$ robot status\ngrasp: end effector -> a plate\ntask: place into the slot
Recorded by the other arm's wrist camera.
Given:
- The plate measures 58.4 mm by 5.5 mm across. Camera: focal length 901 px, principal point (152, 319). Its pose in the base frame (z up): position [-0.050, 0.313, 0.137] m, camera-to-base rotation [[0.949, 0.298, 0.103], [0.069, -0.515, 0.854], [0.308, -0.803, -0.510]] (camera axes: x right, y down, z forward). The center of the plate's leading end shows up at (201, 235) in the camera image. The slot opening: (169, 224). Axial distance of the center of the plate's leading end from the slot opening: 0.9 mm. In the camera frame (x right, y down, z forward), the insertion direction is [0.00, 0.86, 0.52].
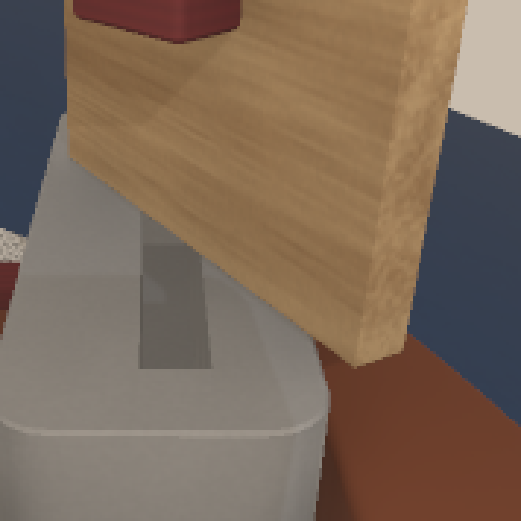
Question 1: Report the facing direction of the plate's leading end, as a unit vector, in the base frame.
[0.29, -0.02, -0.96]

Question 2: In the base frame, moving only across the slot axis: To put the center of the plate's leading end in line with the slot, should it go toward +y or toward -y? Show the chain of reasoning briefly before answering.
Move to the right ≈ -3.6 mm, along [0.95, 0.03, 0.30]
Move away from the viewer ≈ 4.5 mm, along [-0.03, 1.00, -0.01]
y: -3.6 × 0.03 + 4.5 × 1.0 = 4.4 mm
=> +y

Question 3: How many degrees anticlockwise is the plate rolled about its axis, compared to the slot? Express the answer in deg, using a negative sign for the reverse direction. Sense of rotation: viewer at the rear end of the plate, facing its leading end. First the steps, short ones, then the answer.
Across its leading end, its midline runs from (180, 240) to (222, 230)
Matched to the slot, that would run from (176, 234) to (226, 235)
So it's rolled about 29° anticlockwise
=> 29

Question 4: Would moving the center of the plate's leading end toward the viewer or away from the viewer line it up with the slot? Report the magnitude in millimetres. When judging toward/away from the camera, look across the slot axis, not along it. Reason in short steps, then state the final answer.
Leading end at (201, 235), slot at (169, 224)
Gap along the axis ≈ 0.9 mm
Pushed straight in, it lands at (201, 243)
Its miss has a component of 17.3 px toward the viewer
Scale that way ≈ 3.81 px/mm
Offset = 17.3 / 3.81 = 4.5 mm
=> 4.5 mm away

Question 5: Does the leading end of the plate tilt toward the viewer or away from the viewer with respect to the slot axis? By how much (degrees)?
1° toward

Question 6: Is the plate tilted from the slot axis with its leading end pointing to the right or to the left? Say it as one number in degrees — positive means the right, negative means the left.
-1

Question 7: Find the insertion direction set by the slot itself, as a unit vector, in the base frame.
[0.30, 0.00, -0.95]
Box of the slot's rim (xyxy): [139, 137, 211, 368]
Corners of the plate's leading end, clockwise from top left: (68, 157), (105, 151), (402, 353), (354, 369)
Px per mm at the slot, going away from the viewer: 3.7
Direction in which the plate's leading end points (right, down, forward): [-0.02, 0.86, 0.50]
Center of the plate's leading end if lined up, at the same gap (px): (169, 217)
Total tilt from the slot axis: 1°
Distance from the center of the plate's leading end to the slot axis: 5.8 mm
